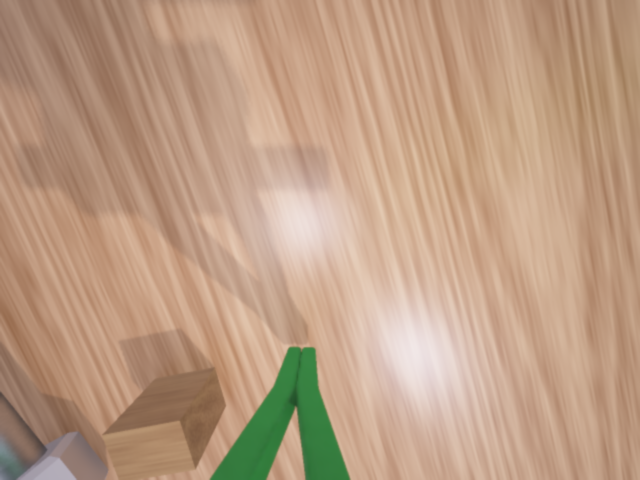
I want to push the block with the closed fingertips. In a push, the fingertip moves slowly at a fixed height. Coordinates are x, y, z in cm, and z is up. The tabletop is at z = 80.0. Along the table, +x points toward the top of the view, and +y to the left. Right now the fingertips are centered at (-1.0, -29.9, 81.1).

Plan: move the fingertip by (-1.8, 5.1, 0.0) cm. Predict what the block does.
It slides, and turns counterclockwise by about 20° (seen from above).
